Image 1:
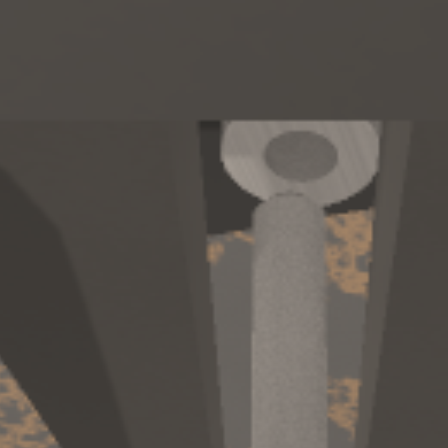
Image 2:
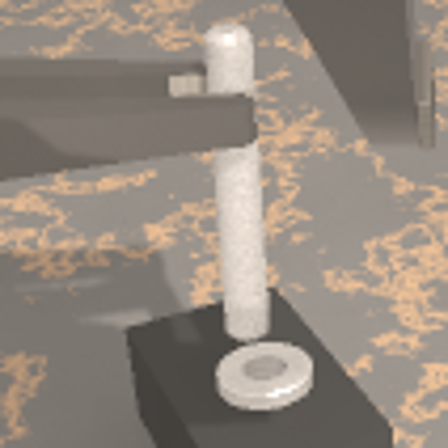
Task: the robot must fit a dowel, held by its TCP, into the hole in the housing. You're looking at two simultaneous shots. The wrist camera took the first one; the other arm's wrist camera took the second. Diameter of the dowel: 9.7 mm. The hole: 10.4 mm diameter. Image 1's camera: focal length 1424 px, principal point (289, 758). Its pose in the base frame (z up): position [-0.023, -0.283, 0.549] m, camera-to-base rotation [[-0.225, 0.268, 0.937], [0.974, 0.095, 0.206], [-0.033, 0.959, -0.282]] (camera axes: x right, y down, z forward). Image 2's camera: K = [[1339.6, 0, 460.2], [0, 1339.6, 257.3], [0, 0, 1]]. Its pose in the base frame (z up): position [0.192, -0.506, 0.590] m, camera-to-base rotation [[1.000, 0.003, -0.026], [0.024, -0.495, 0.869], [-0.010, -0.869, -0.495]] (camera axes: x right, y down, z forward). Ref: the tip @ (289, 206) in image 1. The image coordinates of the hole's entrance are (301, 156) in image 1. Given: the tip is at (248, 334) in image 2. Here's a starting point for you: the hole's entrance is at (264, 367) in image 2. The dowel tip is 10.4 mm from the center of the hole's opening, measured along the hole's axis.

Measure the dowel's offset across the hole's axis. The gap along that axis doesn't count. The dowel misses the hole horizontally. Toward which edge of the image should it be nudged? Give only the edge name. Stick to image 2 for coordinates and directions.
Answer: right
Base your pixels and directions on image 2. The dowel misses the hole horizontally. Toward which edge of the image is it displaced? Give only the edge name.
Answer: left
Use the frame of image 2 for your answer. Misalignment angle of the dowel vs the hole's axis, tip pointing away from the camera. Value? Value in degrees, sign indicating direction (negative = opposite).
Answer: -2
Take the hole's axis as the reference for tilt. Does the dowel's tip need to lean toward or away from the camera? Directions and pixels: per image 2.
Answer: It needs to lean away from the camera.
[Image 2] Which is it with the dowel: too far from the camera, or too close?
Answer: Too close to the camera, 1.3 mm.
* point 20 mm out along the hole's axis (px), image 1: (296, 281)
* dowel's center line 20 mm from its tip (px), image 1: (289, 339)
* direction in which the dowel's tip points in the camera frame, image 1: [0.00, -0.97, 0.25]
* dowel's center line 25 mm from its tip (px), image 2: (241, 236)
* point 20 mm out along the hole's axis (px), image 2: (257, 294)
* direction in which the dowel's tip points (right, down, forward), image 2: [-0.01, 0.89, 0.46]
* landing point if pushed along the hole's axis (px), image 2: (252, 372)
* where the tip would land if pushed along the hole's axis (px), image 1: (292, 141)
